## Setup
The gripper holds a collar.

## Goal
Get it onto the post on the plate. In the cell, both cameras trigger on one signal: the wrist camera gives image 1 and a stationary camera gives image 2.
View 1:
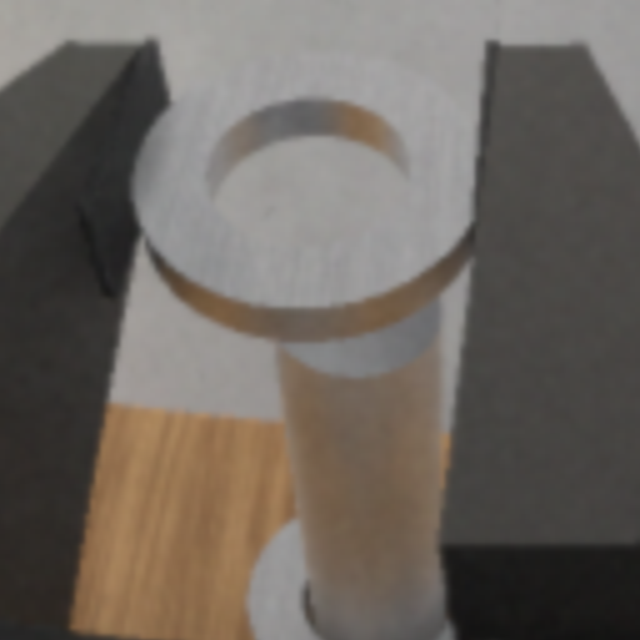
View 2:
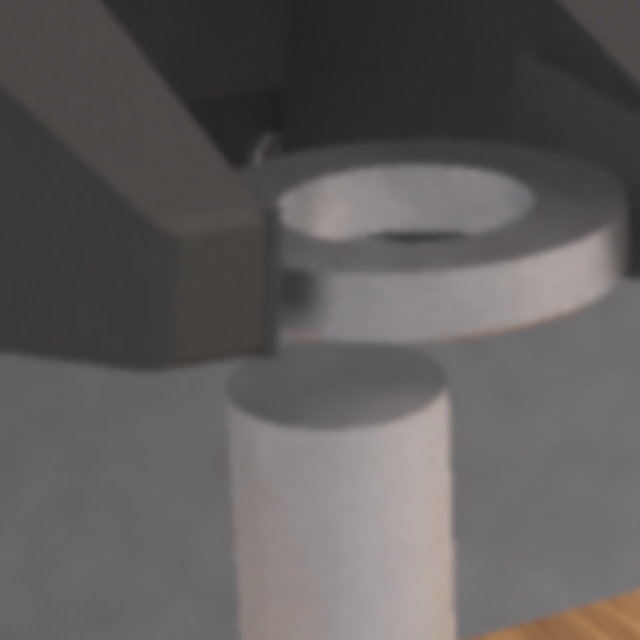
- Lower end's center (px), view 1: (312, 206)
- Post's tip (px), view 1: (356, 310)
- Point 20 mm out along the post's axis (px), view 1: (346, 116)
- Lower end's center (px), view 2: (407, 270)
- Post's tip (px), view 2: (336, 383)
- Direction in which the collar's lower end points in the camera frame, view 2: [0.03, 0.91, 0.41]
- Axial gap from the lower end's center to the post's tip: 7.9 mm
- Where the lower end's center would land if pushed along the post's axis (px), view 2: (411, 389)
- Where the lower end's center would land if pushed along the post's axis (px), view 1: (318, 277)
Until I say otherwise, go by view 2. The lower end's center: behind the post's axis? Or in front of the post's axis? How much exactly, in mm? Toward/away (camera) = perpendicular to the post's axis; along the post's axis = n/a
1.3 mm in front
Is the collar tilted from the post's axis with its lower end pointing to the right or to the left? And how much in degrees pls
1° right
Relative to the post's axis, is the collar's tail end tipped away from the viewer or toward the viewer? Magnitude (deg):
4° away
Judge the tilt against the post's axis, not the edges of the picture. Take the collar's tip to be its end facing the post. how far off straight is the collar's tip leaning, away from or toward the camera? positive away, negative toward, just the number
-4°
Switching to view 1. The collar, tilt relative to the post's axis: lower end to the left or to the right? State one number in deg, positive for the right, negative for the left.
2
